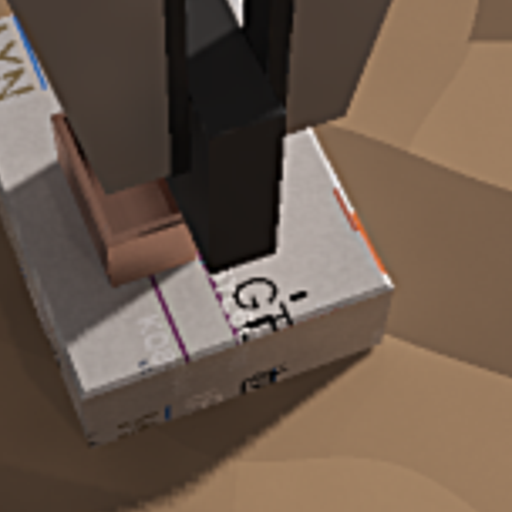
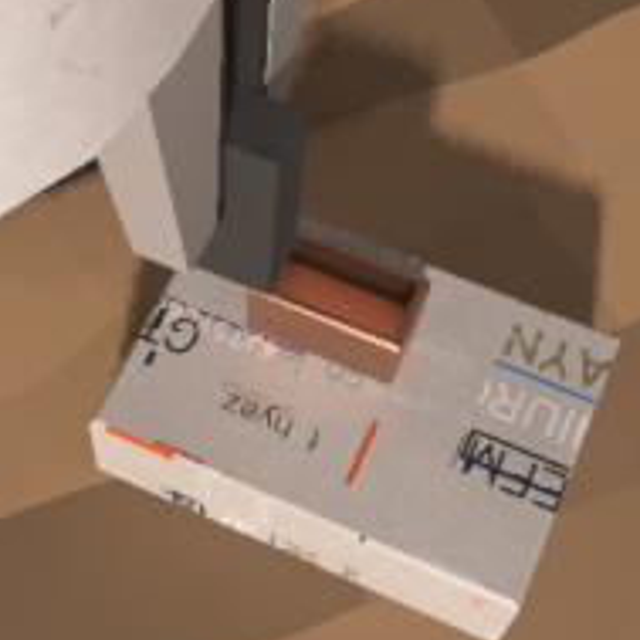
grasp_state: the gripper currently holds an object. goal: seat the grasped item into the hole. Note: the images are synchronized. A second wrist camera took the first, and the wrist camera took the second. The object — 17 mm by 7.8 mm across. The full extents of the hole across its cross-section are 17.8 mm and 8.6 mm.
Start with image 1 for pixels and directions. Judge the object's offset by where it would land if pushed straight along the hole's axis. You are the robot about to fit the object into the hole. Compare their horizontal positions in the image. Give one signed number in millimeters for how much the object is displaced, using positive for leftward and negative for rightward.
-10 mm

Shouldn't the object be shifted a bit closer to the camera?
No
